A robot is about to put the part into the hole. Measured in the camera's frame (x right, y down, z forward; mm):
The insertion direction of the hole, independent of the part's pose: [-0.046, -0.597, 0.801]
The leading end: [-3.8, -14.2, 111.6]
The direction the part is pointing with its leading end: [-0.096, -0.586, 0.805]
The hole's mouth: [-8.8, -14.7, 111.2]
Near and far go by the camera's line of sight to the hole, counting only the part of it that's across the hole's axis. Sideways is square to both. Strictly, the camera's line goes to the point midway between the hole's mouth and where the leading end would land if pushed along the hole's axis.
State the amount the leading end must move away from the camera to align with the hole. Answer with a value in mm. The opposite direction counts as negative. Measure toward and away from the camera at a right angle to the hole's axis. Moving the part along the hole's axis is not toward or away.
-0.5
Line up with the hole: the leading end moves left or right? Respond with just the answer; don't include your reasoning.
Left
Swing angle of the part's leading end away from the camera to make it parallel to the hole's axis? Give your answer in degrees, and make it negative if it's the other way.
-1
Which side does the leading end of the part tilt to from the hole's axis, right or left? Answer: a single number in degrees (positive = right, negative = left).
-3
